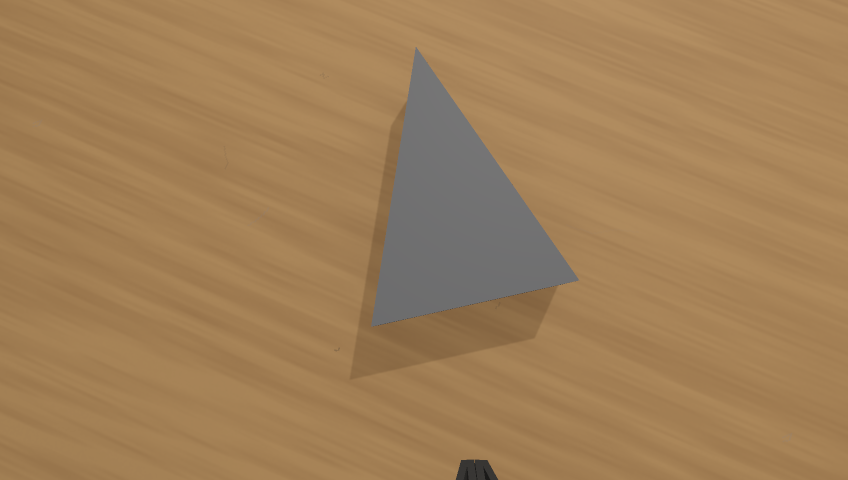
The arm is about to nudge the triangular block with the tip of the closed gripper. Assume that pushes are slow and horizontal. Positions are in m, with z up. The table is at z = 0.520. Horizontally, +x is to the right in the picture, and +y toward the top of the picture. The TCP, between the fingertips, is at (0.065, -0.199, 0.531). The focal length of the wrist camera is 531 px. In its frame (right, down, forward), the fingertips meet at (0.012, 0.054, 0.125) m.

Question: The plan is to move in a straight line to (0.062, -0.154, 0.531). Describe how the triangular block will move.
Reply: It slides along with almost no turn.
